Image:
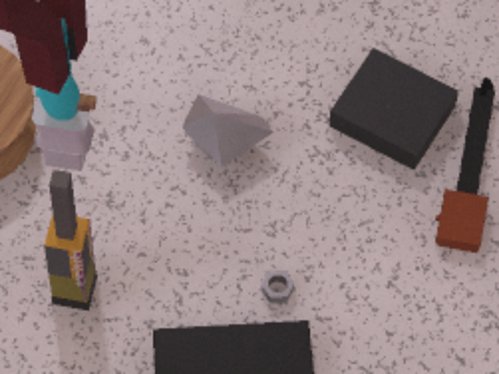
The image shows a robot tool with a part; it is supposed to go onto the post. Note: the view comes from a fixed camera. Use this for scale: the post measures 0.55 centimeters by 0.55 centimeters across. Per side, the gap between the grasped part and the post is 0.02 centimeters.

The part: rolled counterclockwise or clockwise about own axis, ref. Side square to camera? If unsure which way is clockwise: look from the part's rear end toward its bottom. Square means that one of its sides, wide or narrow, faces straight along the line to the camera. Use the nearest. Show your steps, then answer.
Across its bottom, its midline runs from (48, 149) to (86, 155)
Square to the camera, that would run from (48, 154) to (86, 149)
So it's rolled about 19° clockwise
Answer: clockwise

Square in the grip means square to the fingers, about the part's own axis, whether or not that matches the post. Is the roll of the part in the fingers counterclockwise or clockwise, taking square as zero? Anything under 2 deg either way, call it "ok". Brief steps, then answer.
Across its bottom, its midline runs from (48, 149) to (86, 155)
Square in the fingers, that would run from (49, 145) to (85, 158)
So it's rolled about 12° counterclockwise
Answer: counterclockwise

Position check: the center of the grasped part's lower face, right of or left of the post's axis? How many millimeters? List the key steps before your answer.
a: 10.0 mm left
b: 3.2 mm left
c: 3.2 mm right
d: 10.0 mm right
Bottom at (67, 152), post at (60, 178)
Gap along the axis ≈ 17.1 mm
Pushed straight on, it lands at (70, 180)
Its miss has a component of 10.6 px right
Scale that way ≈ 3.33 px/mm
Offset = 10.6 / 3.33 = 3.2 mm
Answer: c

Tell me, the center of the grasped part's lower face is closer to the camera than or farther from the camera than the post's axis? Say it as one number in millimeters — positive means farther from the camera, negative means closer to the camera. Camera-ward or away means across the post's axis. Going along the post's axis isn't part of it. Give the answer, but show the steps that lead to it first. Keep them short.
Bottom at (67, 152), post at (60, 178)
Gap along the axis ≈ 17.1 mm
Pushed straight on, it lands at (70, 180)
Its miss has a component of 2.5 px closer to the camera
Scale that way ≈ 2.91 px/mm
Offset = 2.5 / 2.91 = 0.9 mm
Answer: -0.9

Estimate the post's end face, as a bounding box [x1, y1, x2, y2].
[48, 169, 71, 188]

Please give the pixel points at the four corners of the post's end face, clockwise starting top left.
(53, 169), (71, 172), (66, 188), (48, 185)

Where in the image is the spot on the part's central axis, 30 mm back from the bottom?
(60, 98)

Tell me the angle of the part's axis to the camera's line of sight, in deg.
30 deg

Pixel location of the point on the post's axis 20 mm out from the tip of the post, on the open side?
(55, 146)

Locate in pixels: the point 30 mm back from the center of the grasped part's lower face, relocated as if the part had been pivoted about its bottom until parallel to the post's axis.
(61, 99)
